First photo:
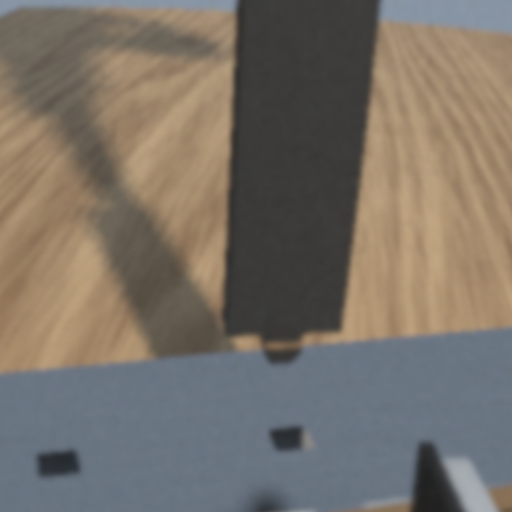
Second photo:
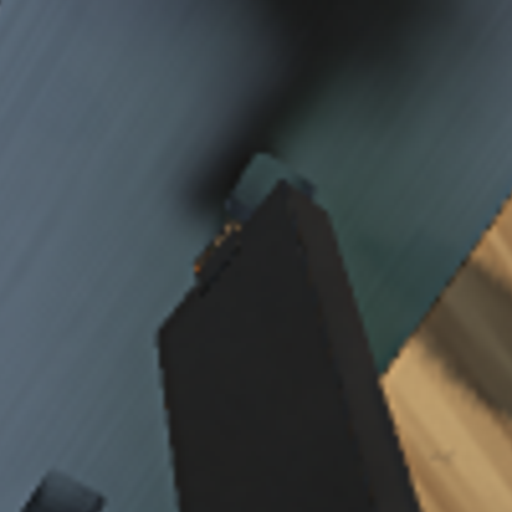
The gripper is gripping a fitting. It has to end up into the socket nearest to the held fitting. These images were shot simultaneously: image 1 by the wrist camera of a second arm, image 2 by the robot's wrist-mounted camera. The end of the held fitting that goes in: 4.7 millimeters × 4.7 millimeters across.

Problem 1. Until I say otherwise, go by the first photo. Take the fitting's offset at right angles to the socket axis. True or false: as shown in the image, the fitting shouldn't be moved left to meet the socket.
True
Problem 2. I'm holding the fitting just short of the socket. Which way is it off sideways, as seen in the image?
Left.
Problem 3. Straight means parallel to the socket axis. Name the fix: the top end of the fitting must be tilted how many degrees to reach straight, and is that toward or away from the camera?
6 degrees away from the camera
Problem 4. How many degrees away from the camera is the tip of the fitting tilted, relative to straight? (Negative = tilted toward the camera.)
6°
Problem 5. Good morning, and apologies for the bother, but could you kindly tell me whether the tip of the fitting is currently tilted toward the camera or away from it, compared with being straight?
Away
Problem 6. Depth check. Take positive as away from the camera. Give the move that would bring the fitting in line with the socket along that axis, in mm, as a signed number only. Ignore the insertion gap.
-1
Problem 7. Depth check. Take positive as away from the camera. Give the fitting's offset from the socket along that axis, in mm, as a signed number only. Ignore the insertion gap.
+1
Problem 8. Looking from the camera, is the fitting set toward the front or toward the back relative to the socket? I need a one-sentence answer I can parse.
It is set toward the back.
